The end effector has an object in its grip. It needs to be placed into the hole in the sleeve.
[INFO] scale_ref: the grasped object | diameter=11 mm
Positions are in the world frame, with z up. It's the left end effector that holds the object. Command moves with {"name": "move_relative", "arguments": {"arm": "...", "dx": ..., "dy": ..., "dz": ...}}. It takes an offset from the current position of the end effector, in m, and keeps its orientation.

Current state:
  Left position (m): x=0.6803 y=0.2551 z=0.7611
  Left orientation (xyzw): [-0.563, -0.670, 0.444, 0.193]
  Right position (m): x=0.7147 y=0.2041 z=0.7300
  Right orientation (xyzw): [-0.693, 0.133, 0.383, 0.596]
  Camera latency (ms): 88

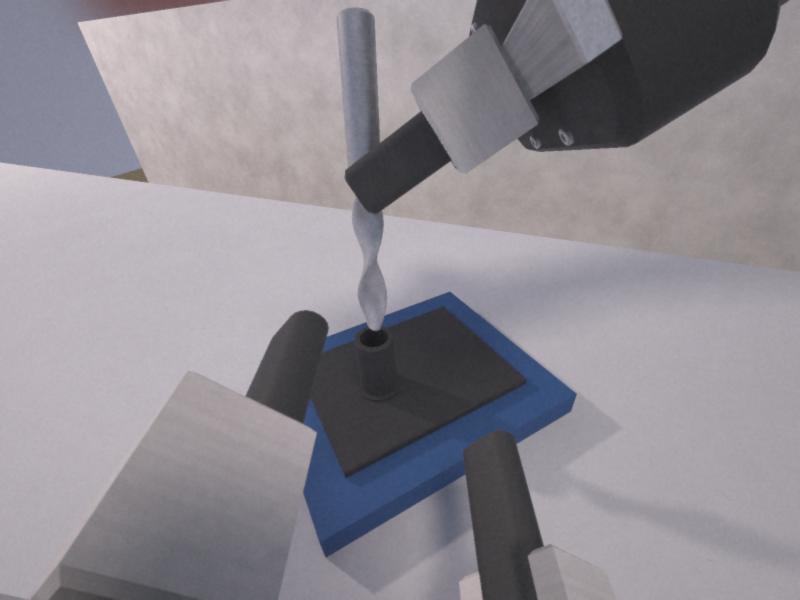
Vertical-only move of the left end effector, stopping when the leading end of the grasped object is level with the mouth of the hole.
{"name": "move_relative", "arguments": {"arm": "left", "dx": 0.0000, "dy": 0.0000, "dz": -0.0071}}

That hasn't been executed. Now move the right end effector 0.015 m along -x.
{"name": "move_relative", "arguments": {"arm": "right", "dx": -0.0150, "dy": 0.0000, "dz": 0.0000}}
